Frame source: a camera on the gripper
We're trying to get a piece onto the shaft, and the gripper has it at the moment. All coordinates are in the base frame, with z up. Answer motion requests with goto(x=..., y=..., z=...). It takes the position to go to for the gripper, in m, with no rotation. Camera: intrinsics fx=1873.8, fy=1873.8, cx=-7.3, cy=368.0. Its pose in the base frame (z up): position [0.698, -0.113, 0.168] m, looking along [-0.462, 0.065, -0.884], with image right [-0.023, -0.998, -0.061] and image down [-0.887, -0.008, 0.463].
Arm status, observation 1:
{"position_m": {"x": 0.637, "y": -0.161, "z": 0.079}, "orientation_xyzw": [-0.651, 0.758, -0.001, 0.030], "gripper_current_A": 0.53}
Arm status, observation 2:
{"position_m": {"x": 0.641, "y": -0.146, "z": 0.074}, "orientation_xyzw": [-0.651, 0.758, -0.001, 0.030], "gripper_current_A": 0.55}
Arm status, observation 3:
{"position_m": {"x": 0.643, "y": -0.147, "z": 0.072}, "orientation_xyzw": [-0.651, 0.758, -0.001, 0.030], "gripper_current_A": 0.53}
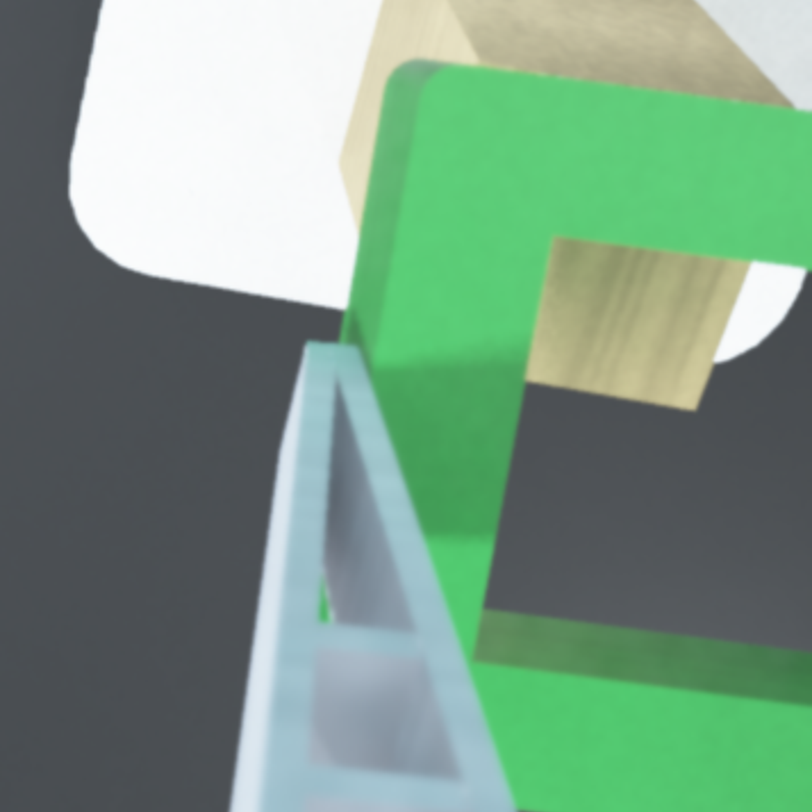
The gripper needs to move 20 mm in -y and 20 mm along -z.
goto(x=0.643, y=-0.167, z=0.052)

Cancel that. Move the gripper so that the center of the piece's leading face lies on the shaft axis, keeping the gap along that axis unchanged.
goto(x=0.645, y=-0.148, z=0.072)

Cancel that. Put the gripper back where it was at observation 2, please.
goto(x=0.641, y=-0.146, z=0.074)
